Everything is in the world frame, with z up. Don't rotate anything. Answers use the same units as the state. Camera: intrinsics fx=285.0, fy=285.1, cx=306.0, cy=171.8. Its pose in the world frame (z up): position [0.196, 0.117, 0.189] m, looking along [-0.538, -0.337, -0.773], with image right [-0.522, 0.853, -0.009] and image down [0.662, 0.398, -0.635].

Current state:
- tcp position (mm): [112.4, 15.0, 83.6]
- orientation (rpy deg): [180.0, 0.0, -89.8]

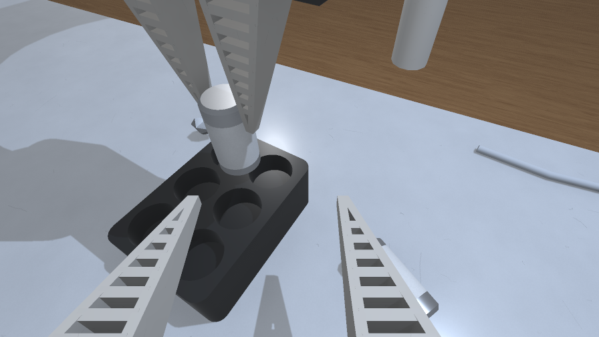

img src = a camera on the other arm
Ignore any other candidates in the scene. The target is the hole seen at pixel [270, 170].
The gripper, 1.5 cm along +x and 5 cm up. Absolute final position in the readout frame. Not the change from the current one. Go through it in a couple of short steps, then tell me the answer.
Now at [112.4, 15.0, 83.6]
Move by [15.0, 0.0, 50.0]
x: 112.4 + 15.0 = 127.4
y: 15.0 + 0.0 = 15.0
z: 83.6 + 50.0 = 133.6
Answer: [127.4, 15.0, 133.6]
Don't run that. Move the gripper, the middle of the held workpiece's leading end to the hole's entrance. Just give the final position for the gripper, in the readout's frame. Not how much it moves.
[103.2, 31.3, 75.1]
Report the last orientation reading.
[180.0, 0.0, -89.8]
